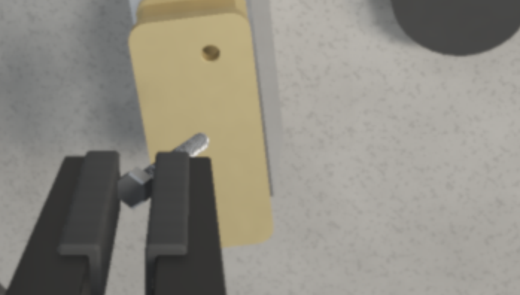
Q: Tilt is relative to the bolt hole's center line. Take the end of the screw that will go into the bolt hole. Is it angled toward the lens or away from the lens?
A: Away from the lens
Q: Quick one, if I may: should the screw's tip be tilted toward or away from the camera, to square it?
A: Toward
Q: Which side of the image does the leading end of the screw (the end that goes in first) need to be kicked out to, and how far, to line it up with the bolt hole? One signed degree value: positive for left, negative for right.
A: 25°
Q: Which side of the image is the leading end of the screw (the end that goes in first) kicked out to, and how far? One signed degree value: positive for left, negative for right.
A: -25°
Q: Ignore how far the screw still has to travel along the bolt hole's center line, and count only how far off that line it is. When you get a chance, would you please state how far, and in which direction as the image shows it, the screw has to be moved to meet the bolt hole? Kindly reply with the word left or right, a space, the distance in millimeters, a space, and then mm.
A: right 2.6 mm
